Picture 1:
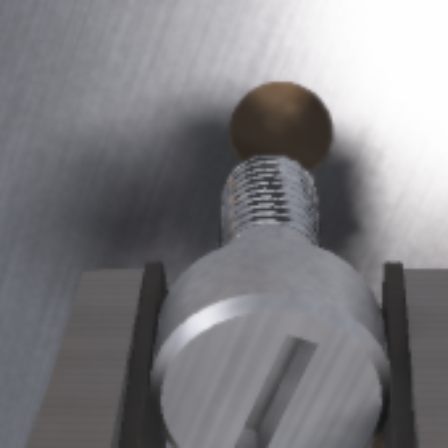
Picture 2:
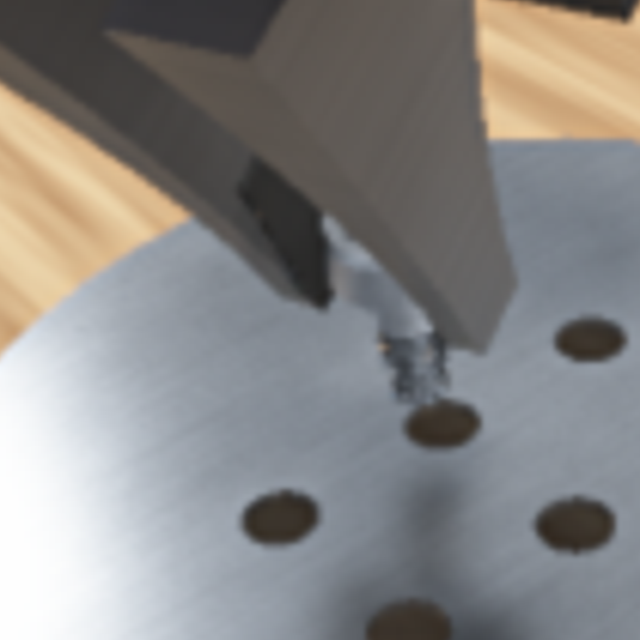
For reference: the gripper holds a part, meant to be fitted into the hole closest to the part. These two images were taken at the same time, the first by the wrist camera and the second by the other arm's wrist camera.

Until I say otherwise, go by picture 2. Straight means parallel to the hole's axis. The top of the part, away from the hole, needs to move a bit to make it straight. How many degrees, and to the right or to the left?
3° to the right

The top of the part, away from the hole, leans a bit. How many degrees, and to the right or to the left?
3° to the left

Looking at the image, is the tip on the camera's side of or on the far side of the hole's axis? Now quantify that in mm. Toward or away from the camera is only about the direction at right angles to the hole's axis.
2 mm to the camera's side

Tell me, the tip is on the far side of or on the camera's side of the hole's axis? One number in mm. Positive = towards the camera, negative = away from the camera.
2

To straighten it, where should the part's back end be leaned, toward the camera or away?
It should be leaned away from the camera.

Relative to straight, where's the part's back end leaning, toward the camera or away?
It's leaning toward the camera.
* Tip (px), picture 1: (269, 195)
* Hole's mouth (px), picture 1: (281, 132)
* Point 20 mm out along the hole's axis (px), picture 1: (271, 195)
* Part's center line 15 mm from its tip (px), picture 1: (270, 289)
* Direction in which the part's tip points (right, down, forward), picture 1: [-0.05, -0.55, 0.84]
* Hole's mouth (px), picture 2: (442, 424)
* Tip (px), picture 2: (418, 382)
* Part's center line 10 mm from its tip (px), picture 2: (407, 327)
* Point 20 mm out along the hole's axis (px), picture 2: (430, 295)
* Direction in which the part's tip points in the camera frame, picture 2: [0.04, 0.62, 0.79]
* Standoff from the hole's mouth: 9 mm
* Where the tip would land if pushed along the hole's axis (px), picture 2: (424, 438)
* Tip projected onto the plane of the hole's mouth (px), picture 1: (274, 167)

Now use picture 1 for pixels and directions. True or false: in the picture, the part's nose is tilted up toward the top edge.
True

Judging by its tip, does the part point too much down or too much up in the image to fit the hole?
up
